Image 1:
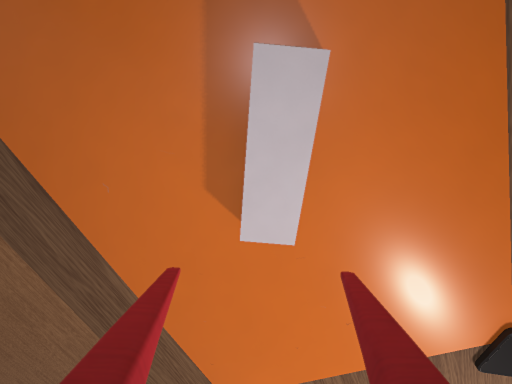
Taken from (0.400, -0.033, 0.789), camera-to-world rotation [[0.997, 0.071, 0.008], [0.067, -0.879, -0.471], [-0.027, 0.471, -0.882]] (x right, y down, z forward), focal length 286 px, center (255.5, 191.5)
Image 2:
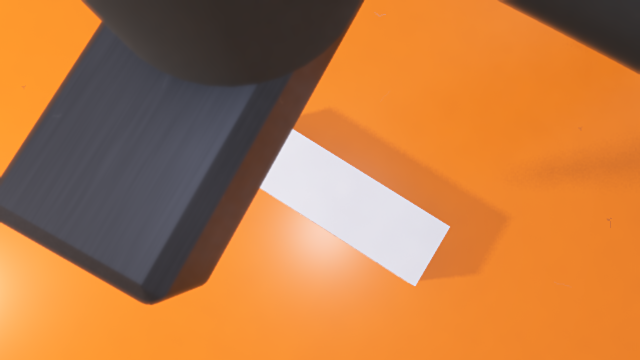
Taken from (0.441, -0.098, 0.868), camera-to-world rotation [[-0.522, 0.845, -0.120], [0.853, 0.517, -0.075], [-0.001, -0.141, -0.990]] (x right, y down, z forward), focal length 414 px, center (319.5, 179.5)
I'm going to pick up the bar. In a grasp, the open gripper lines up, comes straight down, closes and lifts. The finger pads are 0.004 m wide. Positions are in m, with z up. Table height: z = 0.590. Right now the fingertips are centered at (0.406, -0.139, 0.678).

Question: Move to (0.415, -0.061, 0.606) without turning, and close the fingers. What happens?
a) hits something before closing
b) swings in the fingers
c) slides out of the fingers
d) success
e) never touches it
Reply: d

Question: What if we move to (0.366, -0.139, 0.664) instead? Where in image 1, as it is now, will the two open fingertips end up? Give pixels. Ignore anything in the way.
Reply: (116, 247) and (264, 251)

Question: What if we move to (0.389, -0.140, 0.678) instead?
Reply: (149, 269) and (308, 273)

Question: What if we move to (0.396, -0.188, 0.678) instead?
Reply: (169, 330) and (307, 334)

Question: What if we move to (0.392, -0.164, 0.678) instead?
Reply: (158, 302) and (306, 306)

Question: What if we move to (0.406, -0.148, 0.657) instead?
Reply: (190, 256) and (329, 260)

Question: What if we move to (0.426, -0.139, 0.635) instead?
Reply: (227, 225) and (355, 228)

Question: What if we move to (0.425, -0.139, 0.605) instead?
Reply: (232, 202) and (344, 204)
